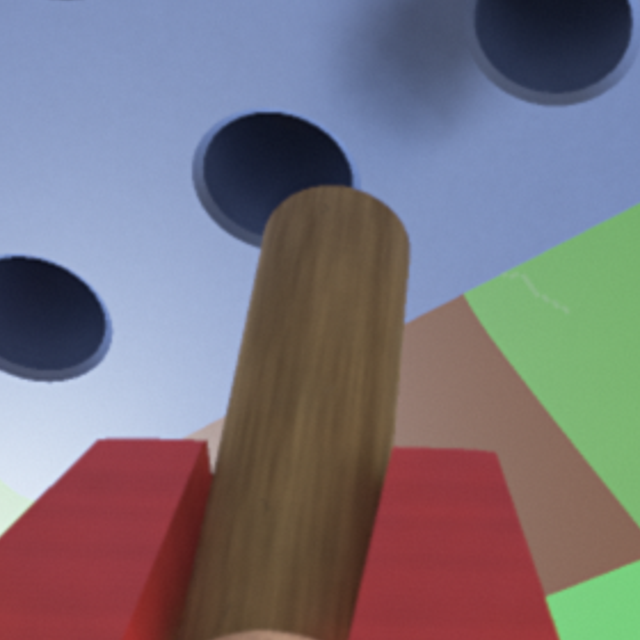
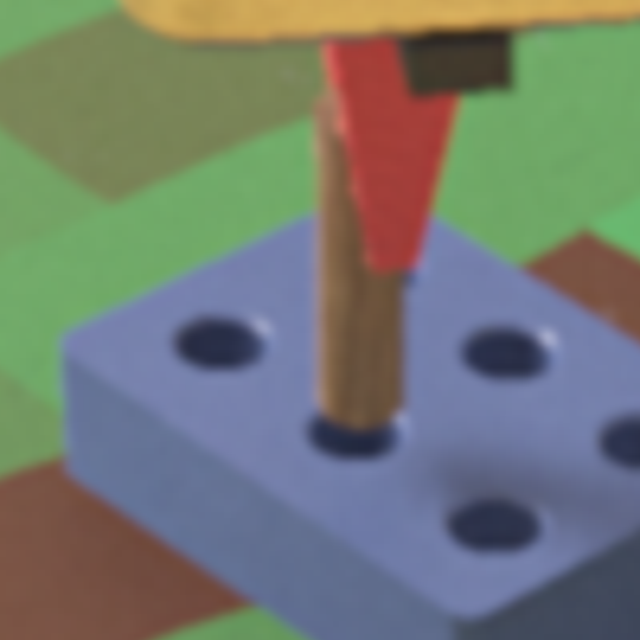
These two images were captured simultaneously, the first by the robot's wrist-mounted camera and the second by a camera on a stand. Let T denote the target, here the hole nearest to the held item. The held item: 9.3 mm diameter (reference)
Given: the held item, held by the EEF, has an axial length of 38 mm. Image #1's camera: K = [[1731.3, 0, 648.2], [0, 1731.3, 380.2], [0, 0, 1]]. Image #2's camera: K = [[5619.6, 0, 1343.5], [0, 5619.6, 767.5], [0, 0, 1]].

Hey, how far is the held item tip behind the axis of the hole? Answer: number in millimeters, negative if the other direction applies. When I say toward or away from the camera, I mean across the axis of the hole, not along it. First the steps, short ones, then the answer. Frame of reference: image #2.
Image #2: tip at [362, 400], hole at [356, 430]
Image #1: tip at [337, 248], hole at [276, 182]
Let g be the gap along the axis, d the offset away from image #2's camera, and s the offset to the right in image #2
s ≈ 0.7 mm
In image #2 it looks 3.2 mm out along the axis: 0.81 g + 0.59 d = 3.2
In image #1 it looks 4.8 mm across the axis (right is positive): -0.98 d - 0.22 s = 4.8
Solving: g = 7.6 mm, d = -5.1 mm
Final answer: -5.1
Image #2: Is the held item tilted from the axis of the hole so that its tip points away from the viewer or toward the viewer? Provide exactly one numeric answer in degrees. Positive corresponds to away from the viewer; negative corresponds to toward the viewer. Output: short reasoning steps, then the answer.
Tip at [362, 400]
20 mm back along its center line: [361, 251]
If it were straight, that would be at [359, 244]
The difference has a component of 6.1 px toward the viewer
At about 5.46 px/mm, that's 6.1 / 5.46 = 1.1 mm
Its tail end leans asin(1.1 / 20) = 3° that way, so its tip points away from the viewer
Final answer: 3
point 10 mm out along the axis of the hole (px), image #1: [250, 266]
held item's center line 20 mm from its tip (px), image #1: [307, 451]
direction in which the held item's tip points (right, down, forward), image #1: [-0.06, -0.61, 0.79]
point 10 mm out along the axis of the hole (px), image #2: [355, 355]
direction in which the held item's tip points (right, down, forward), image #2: [-0.11, 0.73, 0.67]
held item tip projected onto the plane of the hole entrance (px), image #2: [363, 458]
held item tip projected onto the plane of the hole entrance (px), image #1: [353, 184]
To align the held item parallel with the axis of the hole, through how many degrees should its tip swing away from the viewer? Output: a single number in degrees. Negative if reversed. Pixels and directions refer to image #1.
-1
